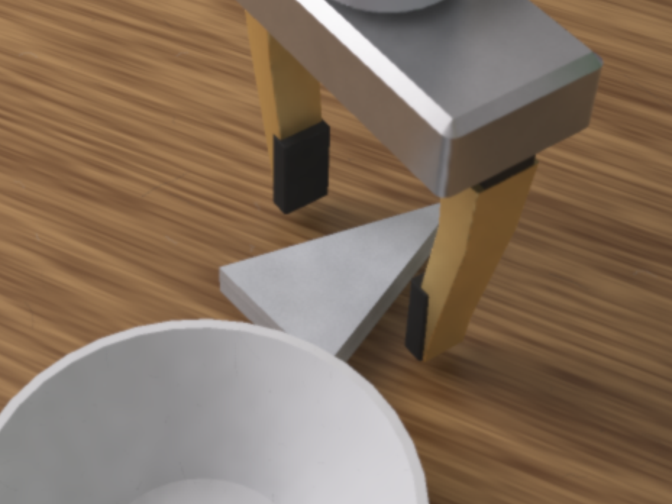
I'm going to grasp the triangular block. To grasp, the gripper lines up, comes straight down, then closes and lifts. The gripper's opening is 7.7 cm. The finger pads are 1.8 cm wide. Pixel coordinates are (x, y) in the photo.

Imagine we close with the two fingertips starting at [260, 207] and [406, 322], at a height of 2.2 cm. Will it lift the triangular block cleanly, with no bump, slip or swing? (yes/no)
no
